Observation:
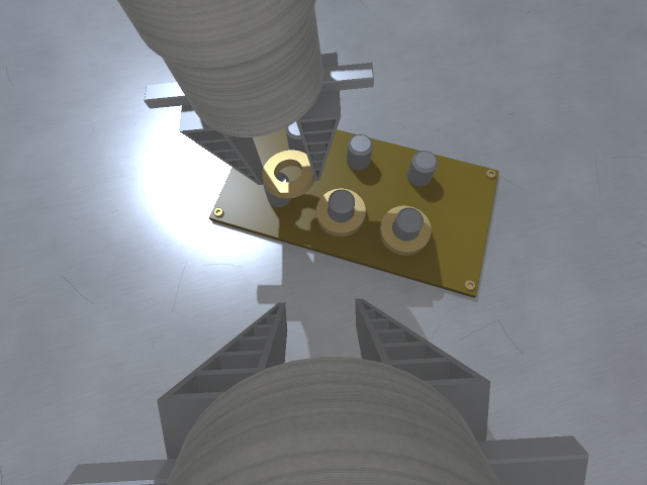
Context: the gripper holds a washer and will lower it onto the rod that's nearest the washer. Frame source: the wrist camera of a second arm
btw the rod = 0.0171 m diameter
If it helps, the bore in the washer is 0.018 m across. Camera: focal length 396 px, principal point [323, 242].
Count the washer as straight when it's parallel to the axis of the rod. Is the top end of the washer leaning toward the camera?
No
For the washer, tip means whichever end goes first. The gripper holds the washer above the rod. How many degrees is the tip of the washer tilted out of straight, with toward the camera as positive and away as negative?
+8.2°
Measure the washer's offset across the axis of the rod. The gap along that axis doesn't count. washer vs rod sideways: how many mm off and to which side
10 mm, right
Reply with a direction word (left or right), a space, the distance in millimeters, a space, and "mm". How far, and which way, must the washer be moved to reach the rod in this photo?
left 10 mm
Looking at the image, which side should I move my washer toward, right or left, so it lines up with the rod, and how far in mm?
Left, 10 mm
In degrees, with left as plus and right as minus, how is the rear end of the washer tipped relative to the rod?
+4.7°
